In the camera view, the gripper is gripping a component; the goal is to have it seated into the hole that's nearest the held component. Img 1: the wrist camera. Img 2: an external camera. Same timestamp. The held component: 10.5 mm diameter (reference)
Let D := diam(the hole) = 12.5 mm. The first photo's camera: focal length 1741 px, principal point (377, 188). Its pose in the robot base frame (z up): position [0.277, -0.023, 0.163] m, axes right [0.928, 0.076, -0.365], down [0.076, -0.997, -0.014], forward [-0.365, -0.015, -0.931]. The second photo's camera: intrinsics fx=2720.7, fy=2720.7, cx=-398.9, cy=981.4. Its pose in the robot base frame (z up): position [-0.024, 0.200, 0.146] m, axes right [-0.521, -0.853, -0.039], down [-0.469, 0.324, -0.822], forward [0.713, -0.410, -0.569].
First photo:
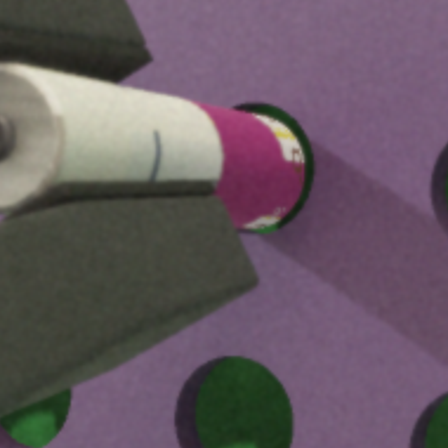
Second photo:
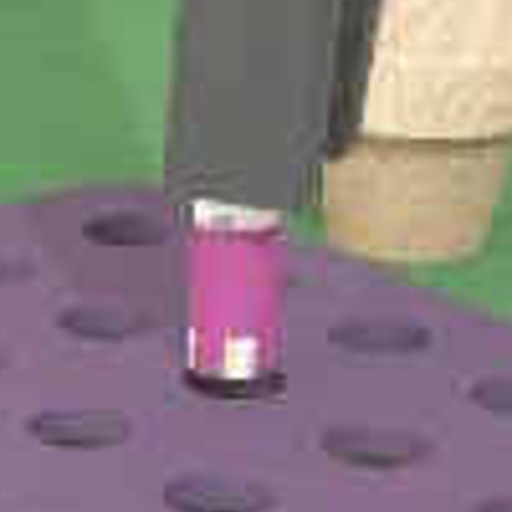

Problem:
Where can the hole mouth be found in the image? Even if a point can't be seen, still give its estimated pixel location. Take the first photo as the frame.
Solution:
(253, 168)
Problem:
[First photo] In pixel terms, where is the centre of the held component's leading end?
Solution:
(253, 172)
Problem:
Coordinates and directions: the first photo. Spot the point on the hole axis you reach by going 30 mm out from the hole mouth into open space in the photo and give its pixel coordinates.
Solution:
(87, 159)
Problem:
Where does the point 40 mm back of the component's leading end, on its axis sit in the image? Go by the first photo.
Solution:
(26, 142)
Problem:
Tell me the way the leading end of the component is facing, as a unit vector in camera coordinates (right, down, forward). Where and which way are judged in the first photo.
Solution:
[0.34, 0.04, 0.94]
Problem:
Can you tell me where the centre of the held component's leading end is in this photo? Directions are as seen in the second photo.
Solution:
(232, 363)
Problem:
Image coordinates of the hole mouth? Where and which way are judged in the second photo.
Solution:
(233, 380)
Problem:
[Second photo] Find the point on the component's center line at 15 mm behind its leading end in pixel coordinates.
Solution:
(238, 242)
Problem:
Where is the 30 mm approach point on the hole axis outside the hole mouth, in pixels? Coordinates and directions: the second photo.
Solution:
(258, 133)
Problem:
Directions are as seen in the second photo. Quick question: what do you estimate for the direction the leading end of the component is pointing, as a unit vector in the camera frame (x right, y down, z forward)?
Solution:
[0.08, 0.82, 0.56]
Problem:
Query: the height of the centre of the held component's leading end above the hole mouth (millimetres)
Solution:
1.8 mm
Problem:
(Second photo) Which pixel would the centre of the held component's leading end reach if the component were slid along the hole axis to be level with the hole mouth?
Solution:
(230, 377)
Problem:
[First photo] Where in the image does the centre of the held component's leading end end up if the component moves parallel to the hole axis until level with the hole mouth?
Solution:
(262, 172)
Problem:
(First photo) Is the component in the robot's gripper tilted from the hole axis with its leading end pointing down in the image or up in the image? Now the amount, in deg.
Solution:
Down, 2°
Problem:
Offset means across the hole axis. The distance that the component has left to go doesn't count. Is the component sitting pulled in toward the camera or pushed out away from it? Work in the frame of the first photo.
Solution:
Pulled in toward the camera, 0.9 mm.
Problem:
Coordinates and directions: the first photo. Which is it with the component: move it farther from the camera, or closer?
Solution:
Move it farther from the camera, 0.9 mm.
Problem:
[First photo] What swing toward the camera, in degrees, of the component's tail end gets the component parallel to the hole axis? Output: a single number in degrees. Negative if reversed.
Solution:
-2
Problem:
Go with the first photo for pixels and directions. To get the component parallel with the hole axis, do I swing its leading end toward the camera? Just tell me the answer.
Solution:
Yes
